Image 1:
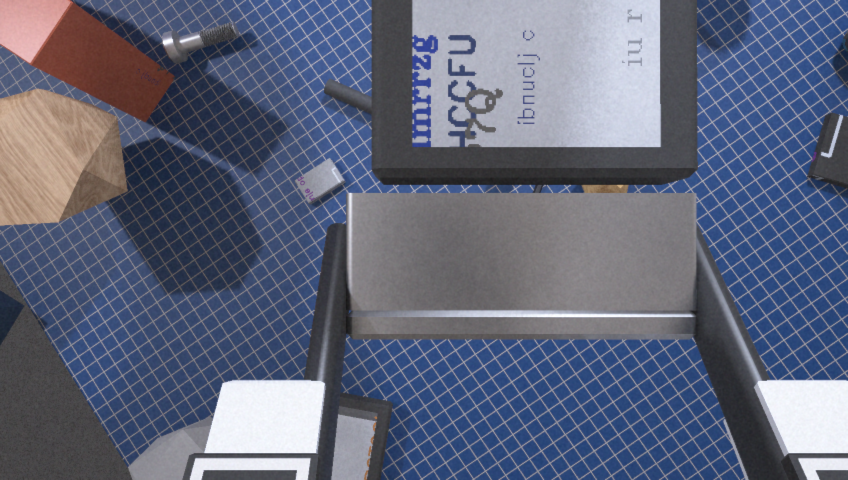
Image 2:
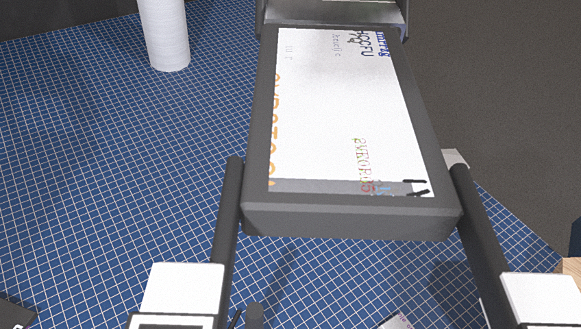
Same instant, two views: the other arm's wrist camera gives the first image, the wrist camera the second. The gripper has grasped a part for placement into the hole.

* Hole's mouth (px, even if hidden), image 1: [513, 198]
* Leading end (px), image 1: [528, 181]
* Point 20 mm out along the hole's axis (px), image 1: [513, 91]
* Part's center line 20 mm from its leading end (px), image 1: [528, 73]
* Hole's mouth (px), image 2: [333, 41]
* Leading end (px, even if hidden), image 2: [328, 40]
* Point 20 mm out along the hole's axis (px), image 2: [336, 66]
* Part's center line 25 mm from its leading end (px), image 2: [331, 72]
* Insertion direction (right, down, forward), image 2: [0.02, -0.73, 0.68]
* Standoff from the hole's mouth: 2.9 mm
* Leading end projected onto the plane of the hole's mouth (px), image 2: [327, 36]
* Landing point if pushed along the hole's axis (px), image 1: [528, 197]
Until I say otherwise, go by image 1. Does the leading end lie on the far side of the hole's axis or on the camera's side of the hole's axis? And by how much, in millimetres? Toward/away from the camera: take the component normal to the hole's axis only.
1.5 mm to the camera's side
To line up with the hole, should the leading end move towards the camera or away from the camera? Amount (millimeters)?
1.5 mm away
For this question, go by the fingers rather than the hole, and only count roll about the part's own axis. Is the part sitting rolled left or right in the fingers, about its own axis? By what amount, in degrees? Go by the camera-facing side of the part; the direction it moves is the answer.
0.0 deg
